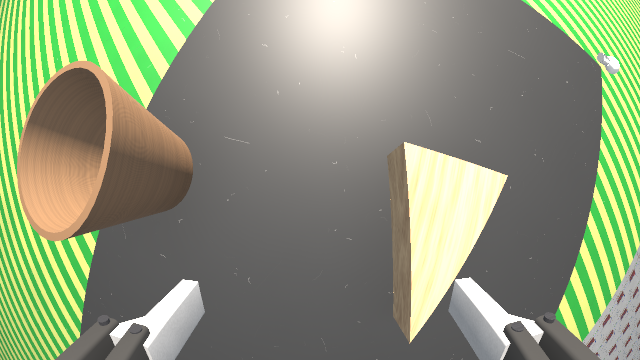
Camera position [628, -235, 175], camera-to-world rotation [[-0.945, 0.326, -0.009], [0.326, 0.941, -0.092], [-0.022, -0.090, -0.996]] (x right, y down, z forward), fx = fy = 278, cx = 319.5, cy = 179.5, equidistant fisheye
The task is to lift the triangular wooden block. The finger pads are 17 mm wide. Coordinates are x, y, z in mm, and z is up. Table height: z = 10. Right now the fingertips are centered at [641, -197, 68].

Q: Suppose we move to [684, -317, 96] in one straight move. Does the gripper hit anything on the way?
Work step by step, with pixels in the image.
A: Path of the gripper's tip: [326, 305] to [128, 53]
Height above the table: 58 mm to 86 mm
After 39 mm, a finger hits the cup at [81, 224].
Answer: Yes.

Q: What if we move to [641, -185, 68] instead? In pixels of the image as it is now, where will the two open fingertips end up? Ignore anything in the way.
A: [211, 322] and [457, 318]

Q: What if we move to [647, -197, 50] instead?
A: [206, 290] and [425, 290]
